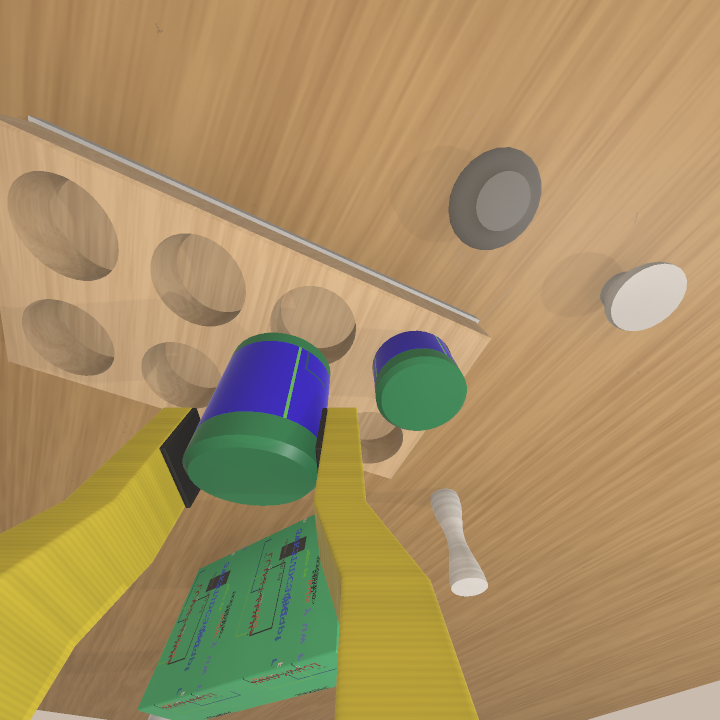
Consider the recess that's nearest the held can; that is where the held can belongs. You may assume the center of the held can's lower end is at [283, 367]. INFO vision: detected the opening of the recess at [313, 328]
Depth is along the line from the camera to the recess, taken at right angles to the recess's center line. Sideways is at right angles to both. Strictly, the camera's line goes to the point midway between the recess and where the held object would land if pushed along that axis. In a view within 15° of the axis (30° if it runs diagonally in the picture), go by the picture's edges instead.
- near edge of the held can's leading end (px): [296, 337]
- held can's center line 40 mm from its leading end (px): [255, 469]
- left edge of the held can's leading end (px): [240, 354]
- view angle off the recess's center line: 24°
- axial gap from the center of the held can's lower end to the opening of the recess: 0.0217 m
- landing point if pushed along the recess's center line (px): [294, 343]
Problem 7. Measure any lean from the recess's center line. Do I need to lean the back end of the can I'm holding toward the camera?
Yes.
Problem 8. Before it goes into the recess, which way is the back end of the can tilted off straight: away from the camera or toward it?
The back end is tilted 11° away from the camera.
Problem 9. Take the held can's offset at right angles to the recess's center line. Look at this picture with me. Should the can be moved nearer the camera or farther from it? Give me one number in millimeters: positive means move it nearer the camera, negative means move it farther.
+9.9 mm
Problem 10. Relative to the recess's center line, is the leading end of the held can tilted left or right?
left
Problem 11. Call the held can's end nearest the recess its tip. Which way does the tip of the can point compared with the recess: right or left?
Left
